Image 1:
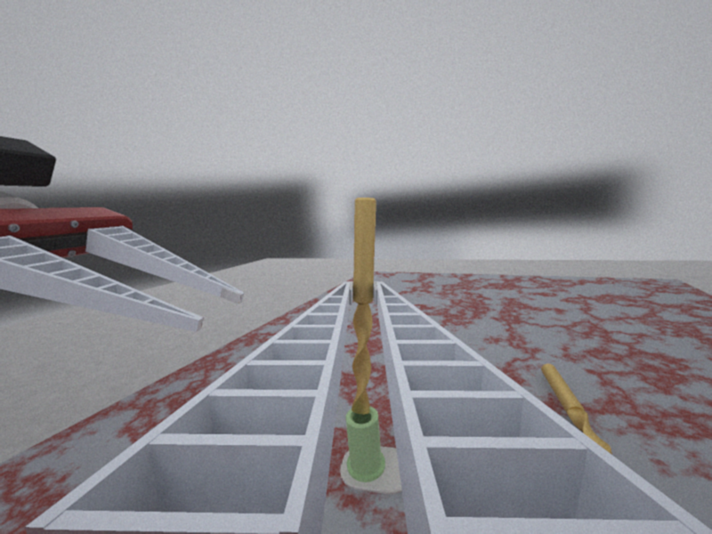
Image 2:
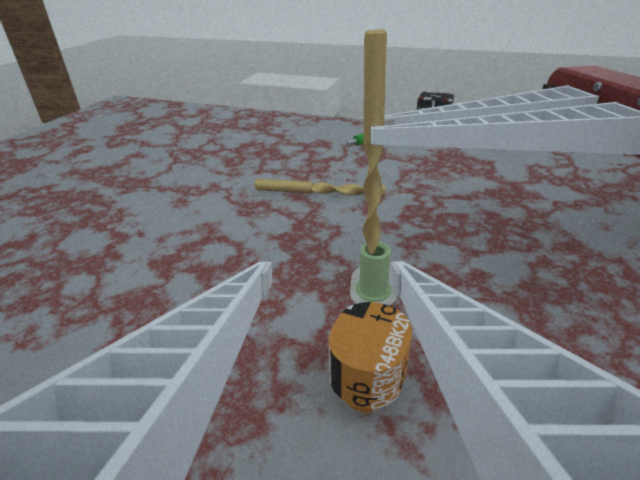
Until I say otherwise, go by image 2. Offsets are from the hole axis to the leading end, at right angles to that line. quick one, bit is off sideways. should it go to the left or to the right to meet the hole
to the right

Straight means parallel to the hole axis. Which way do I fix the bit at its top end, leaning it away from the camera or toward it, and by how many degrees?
Toward the camera, 5°

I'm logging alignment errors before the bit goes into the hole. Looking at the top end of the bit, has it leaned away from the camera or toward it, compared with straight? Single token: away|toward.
away

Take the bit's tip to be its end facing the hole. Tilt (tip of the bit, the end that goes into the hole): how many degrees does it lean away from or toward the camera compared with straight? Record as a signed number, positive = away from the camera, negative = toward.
-5°

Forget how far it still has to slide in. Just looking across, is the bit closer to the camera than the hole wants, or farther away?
closer

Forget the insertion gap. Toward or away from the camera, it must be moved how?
Away from the camera

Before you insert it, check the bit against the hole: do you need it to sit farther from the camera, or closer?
Farther
